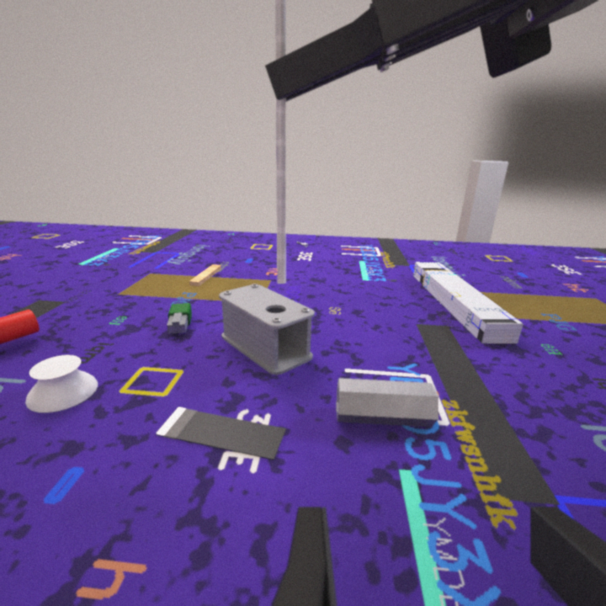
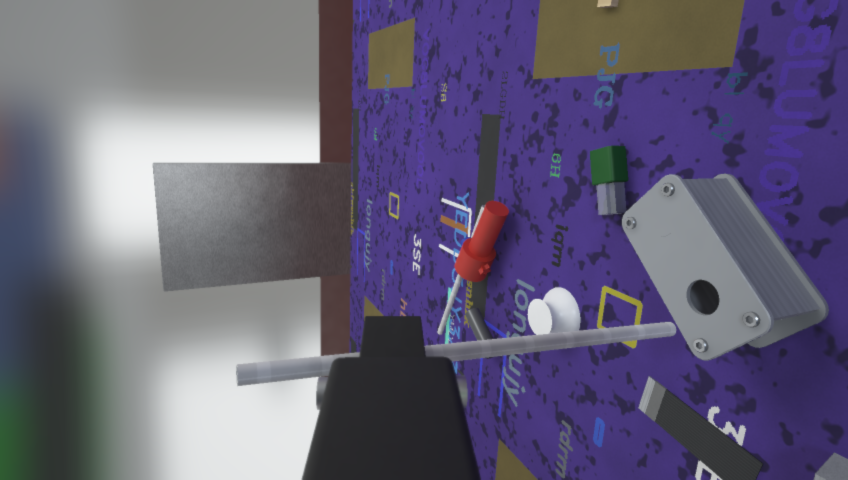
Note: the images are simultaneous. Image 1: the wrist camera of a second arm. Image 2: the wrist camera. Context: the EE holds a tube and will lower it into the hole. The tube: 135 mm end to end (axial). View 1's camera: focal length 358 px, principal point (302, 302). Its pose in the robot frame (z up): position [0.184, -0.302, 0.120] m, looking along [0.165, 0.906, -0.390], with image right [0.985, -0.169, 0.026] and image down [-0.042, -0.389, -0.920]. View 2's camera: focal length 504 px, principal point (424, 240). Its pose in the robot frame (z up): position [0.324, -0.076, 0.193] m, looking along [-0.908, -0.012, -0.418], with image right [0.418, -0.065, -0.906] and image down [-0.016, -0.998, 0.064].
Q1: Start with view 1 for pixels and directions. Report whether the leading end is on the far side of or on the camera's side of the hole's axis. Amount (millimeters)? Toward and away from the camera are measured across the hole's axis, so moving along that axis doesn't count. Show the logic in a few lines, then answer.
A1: View 1: leading end at (281, 282), hole at (275, 308)
View 2: leading end at (670, 329), hole at (702, 297)
Let g be the gap along the axis, d the offset away from view 1's camera, and s the offset to the right in view 1
s ≈ 3.2 mm
In view 1 it looks 14.8 mm out along the axis: 0.91 g + 0.41 d = 14.8
In view 2 it looks 8.4 mm across the axis (down is positive): -0.94 d + 0.33 s = 8.4
Solving: g = 19.8 mm, d = -7.8 mm
Answer: 7.8 mm to the camera's side

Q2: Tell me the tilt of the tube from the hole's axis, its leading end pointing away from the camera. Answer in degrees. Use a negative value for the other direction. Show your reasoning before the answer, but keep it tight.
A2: If it were straight, the tube would be seen about 70° from end-on
It's seen about 74° from end-on
Its tail end leans 74 - 70 = 4° away from the camera, so its leading end points towards the camera
Answer: -4

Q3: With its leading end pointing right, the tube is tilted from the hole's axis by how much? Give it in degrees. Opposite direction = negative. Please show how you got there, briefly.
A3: Leading end at (281, 282)
50 mm back along its center line: (281, 189)
If it were straight, that would be at (281, 190)
The difference has a component of 0.6 px left
At about 1.95 px/mm, that's 0.6 / 1.95 = 0.3 mm
Its tail end leans asin(0.3 / 50) = 0° that way
Answer: 0
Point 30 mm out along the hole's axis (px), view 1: (275, 261)
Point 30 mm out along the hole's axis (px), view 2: (640, 307)
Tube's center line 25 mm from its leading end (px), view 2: (613, 335)
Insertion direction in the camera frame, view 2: [0.91, -0.06, 0.42]
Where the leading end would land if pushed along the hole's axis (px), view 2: (709, 321)
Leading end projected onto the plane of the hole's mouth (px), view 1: (281, 314)

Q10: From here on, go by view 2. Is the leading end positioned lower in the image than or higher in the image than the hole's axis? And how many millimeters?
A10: 8.4 mm lower

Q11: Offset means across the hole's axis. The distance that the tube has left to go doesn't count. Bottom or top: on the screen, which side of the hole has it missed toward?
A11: bottom
